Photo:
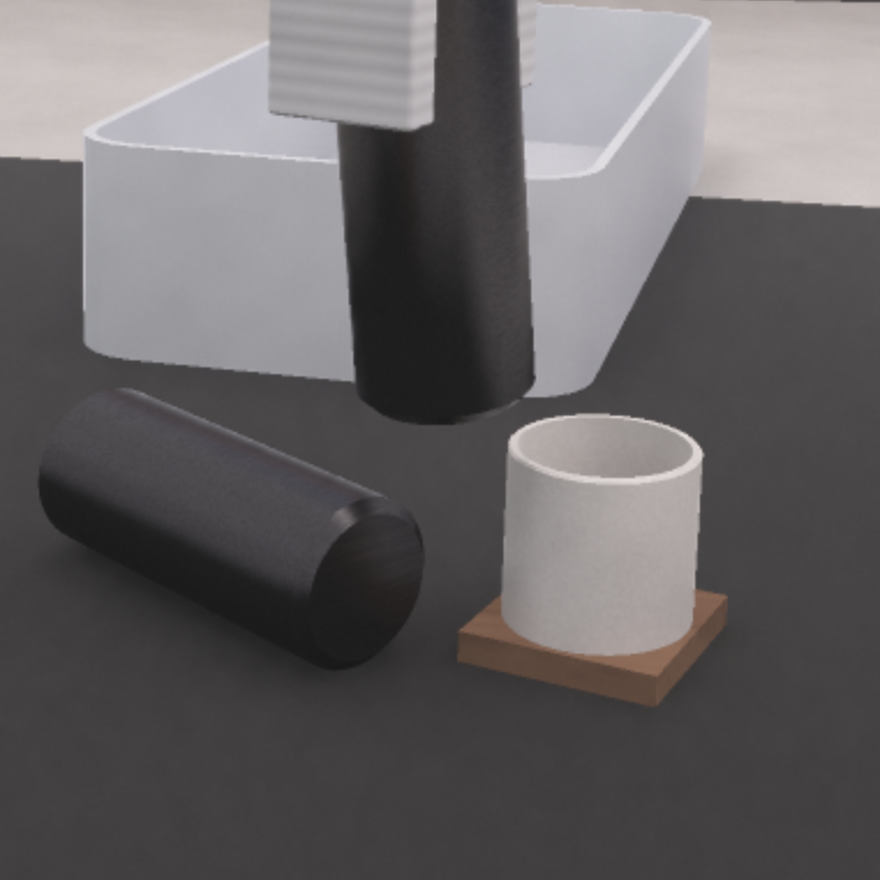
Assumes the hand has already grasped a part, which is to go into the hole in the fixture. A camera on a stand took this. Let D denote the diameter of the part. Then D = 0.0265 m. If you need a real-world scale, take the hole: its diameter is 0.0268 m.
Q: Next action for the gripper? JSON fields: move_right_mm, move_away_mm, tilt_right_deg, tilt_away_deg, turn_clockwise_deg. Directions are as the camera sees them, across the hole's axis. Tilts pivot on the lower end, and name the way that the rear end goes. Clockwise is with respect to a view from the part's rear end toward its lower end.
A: {"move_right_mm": 24.1, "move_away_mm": 7.3, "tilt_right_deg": 5, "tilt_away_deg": 5, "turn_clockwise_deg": 0}

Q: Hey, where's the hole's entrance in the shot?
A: (605, 446)

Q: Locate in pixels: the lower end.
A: (446, 393)

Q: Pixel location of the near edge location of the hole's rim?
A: (607, 477)

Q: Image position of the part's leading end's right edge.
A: (522, 390)

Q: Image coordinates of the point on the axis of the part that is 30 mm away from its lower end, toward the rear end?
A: (434, 200)

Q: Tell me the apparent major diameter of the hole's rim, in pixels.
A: 176 px

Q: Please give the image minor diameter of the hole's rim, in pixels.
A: 60 px

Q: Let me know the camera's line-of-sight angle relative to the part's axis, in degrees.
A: 66.9 degrees

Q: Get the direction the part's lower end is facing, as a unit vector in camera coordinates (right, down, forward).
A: [0.04, 0.96, 0.28]

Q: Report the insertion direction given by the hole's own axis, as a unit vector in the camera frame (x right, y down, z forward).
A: [-0.05, 0.98, 0.20]

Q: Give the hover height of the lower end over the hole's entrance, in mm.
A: 9.8 mm

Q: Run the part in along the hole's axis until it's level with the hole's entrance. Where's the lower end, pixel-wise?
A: (444, 456)
